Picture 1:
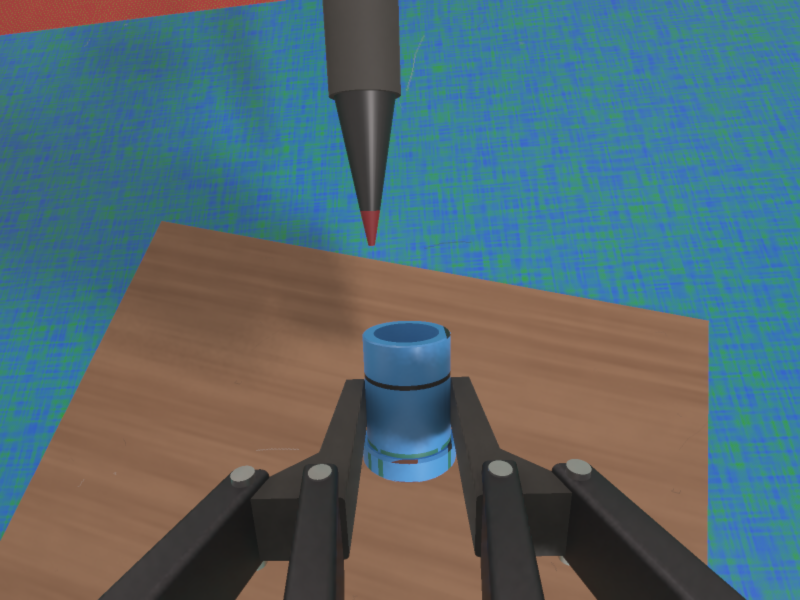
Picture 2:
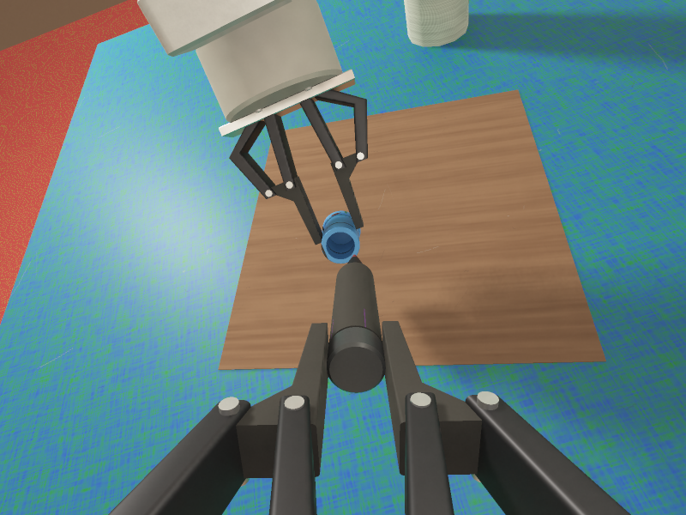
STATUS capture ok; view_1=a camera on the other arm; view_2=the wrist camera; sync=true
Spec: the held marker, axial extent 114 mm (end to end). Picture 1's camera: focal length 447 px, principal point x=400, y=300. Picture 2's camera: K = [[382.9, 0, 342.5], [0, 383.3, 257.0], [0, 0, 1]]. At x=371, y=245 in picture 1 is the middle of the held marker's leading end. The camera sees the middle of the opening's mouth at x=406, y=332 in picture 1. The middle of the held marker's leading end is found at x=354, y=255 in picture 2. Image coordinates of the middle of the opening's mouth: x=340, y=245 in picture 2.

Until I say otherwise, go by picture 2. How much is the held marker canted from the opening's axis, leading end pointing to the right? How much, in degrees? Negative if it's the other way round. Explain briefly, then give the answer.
Leading end at x=354, y=255
50 mm back along its center line: x=355, y=289
If it were straight, that would be at x=356, y=292
The difference has a component of 1.3 px to the left
At about 2.13 px/mm, that's 1.3 / 2.13 = 0.6 mm
Its tail end leans asin(0.6 / 50) = 1° that way, so its leading end points to the right
Final answer: 1
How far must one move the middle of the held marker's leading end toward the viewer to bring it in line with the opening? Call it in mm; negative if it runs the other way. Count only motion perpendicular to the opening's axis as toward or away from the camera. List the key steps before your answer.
Picture 2: leading end at x=354, y=255, opening at x=340, y=245
Picture 1: leading end at x=371, y=245, opening at x=406, y=332
Let g be the gap along the axis, d the offset away from picture 2's camera, and s the offset to the right in picture 2
s ≈ 8.9 mm
In picture 2 it looks 5.4 mm out along the axis: 0.32 g + 0.95 d - 0.05 s = 5.4
In picture 1 it looks 24.4 mm out along the axis: 0.96 g + 0.27 d + 0.11 s = 24.4
Solving: g = 25.0 mm, d = -2.3 mm
Final answer: -2.3
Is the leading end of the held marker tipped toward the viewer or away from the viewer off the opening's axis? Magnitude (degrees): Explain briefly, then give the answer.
Leading end at x=354, y=255
50 mm back along its center line: x=355, y=289
If it were straight, that would be at x=356, y=292
The difference has a component of 3.3 px toward the viewer
At about 1.94 px/mm, that's 3.3 / 1.94 = 1.7 mm
Its tail end leans asin(1.7 / 50) = 2° that way, so its leading end points away from the viewer
Final answer: 2 degrees away
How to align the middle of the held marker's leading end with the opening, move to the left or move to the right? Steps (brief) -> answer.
Leading end at x=354, y=255, opening at x=340, y=245
Gap along the axis ≈ 25.2 mm
Pushed straight in, it lands at x=354, y=242
Its miss has a component of 13.6 px to the right
Scale that way ≈ 1.53 px/mm
Offset = 13.6 / 1.53 = 8.9 mm
Final answer: left
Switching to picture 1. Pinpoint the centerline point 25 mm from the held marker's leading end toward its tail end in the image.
x=367, y=151
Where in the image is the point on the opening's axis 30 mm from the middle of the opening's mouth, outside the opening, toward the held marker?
x=403, y=227
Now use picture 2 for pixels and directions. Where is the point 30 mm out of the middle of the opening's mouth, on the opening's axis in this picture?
x=339, y=262
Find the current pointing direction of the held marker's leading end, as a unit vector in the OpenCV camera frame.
[0.03, -0.31, 0.95]
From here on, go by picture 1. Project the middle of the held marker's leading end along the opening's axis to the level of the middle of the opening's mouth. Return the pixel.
x=375, y=331
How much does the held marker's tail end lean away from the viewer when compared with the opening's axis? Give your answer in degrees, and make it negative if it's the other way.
-2
